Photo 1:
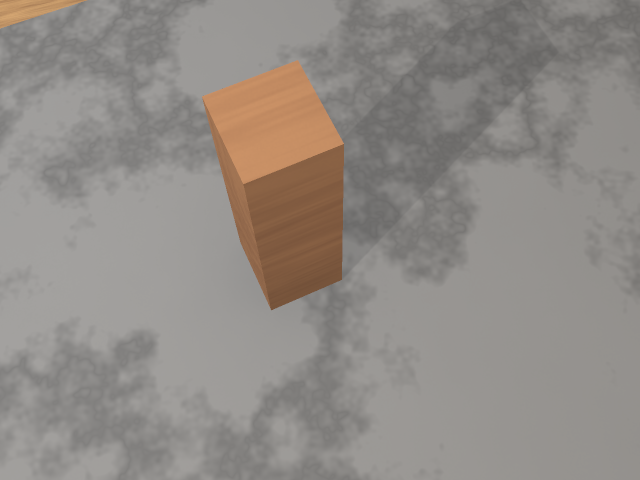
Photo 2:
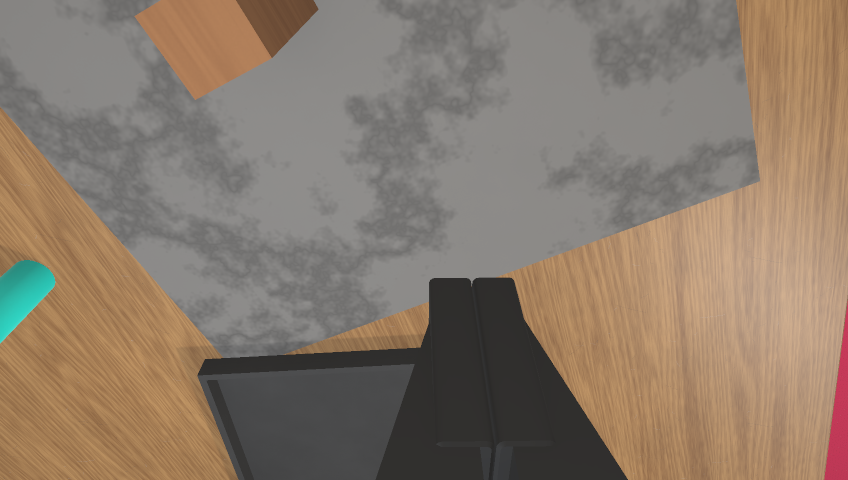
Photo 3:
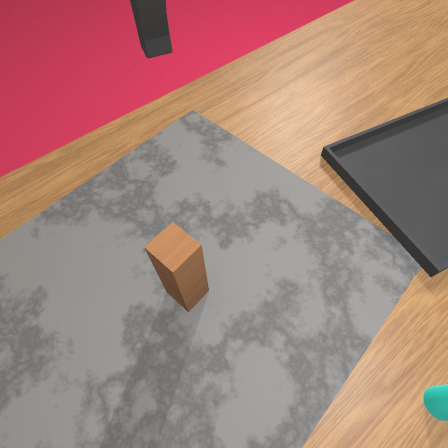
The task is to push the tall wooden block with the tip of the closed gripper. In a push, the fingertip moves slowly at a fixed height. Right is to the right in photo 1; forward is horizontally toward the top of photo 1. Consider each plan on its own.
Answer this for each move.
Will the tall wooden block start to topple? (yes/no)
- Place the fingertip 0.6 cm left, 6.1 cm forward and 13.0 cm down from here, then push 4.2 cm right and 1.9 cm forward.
yes
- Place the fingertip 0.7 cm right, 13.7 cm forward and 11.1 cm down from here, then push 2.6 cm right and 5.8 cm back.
yes
